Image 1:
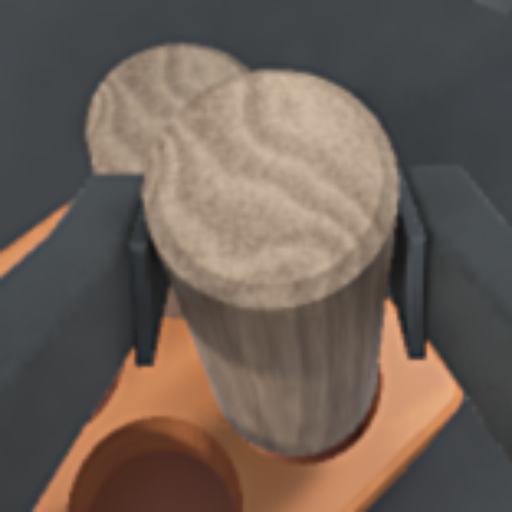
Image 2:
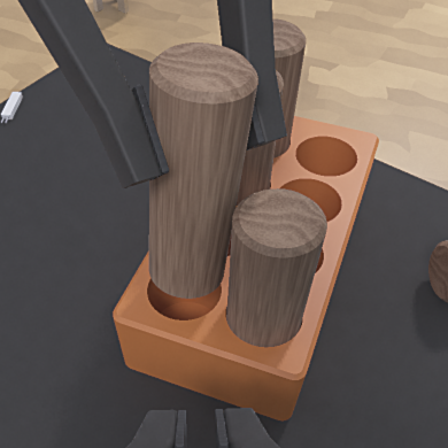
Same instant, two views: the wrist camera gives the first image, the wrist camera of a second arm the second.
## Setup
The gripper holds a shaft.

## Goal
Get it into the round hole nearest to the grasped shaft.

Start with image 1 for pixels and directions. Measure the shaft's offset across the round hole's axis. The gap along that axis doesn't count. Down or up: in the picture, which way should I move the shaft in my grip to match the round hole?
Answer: up
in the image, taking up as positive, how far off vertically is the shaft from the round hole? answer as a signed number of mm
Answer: -1.0 mm
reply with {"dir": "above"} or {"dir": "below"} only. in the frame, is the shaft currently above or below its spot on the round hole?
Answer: {"dir": "below"}
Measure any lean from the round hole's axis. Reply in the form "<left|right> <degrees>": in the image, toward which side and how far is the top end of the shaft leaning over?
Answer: left 6
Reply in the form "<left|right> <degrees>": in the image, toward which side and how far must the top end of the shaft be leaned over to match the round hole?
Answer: right 6
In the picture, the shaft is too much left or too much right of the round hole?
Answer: Too much left
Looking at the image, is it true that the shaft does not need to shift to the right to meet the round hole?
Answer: No
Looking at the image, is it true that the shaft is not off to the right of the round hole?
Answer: Yes
